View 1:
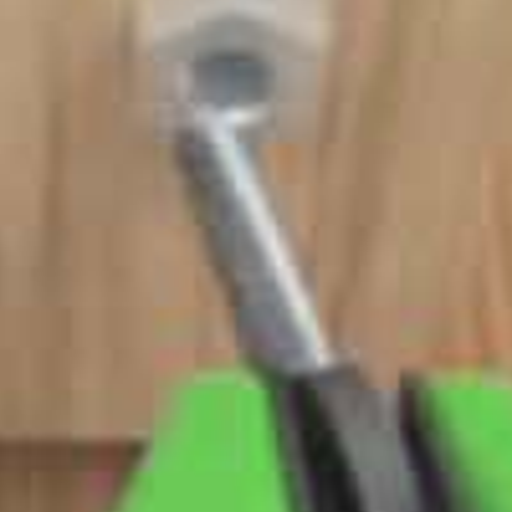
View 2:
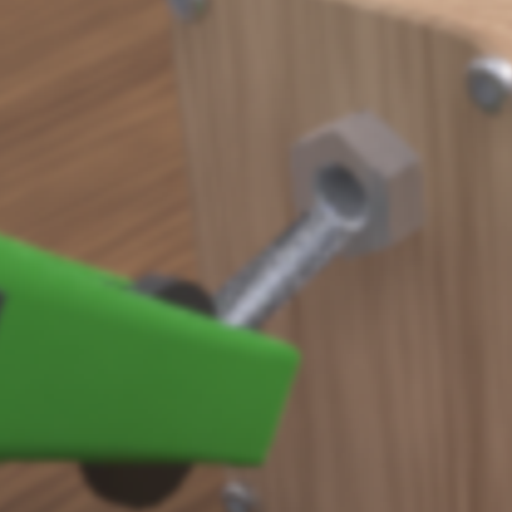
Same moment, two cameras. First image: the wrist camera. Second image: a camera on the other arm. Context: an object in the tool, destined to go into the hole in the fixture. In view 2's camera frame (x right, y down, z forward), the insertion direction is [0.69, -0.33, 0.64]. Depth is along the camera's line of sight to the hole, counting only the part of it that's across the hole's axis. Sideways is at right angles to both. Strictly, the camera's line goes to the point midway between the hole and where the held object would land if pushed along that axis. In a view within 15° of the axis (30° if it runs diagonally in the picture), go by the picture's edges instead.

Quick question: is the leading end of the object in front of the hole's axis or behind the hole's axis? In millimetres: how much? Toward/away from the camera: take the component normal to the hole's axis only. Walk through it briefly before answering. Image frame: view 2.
View 2: tip at (323, 230), hole at (339, 195)
View 1: tip at (206, 137), hole at (230, 87)
Let g be the gap along the axis, d the offset away from view 2's camera, and s the offset downward in view 2
s ≈ 2.4 mm
In view 2 it looks 3.5 mm out along the axis: 0.77 g + 0.64 d = 3.5
In view 1 it looks -2.1 mm across the axis (right is positive): -0.82 d + 0.57 s = -2.1
Solving: g = 1.0 mm, d = 4.2 mm
=> 4.2 mm behind
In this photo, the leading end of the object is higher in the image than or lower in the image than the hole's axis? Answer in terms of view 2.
Lower
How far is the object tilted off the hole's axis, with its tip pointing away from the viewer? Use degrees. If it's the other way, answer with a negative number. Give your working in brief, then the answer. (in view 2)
Tip at (323, 230)
20 mm back along its center line: (235, 311)
If it were straight, that would be at (199, 307)
The difference has a component of 24.1 px toward the viewer
At about 5.58 px/mm, that's 24.1 / 5.58 = 4.3 mm
Its rear end leans asin(4.3 / 20) = 12° that way, so its tip points away from the viewer
=> 12
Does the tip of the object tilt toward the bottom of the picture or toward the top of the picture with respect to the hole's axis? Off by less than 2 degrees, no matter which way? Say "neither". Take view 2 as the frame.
Up
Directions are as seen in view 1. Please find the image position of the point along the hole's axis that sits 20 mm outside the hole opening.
(238, 300)
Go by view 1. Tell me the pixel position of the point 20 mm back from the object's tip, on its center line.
(279, 336)
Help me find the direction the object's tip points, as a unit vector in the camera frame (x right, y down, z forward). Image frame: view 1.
[-0.24, -0.76, 0.60]
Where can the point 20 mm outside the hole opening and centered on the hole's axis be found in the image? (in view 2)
(214, 271)
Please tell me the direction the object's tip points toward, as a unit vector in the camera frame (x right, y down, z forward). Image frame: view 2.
[0.50, -0.33, 0.80]
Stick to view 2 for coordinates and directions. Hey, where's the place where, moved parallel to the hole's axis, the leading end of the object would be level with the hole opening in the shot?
(330, 226)
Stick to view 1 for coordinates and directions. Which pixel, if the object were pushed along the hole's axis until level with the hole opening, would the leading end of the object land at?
(205, 126)
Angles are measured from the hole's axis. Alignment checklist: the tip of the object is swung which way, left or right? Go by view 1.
left
